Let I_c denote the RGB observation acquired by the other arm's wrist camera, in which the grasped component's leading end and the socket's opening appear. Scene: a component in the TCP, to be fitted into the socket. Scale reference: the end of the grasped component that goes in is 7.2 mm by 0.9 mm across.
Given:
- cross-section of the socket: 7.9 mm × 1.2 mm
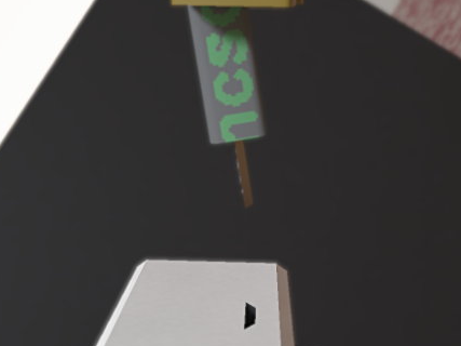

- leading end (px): (247, 199)
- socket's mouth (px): (250, 315)
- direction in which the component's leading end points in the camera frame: [0.16, 0.96, 0.21]
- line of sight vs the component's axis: 73°
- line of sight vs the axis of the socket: 68°
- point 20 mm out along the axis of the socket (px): (253, 128)
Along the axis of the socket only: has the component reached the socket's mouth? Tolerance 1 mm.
no
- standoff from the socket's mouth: 11.7 mm
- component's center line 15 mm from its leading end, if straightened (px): (249, 60)
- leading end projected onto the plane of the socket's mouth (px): (246, 301)
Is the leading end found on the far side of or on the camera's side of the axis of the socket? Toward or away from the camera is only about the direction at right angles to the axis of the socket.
far side
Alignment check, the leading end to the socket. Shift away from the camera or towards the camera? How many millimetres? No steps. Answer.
3.9 mm towards
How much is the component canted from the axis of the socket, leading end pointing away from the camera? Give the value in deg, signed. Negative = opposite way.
4
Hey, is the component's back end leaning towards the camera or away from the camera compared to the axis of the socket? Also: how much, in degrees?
4° towards
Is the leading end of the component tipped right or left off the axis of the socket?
right
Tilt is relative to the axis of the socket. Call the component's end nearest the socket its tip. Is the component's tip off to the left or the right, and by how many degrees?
The right, 9°
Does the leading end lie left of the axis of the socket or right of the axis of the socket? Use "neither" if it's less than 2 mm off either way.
neither
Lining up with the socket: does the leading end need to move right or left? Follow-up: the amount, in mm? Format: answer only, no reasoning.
0.5 mm right
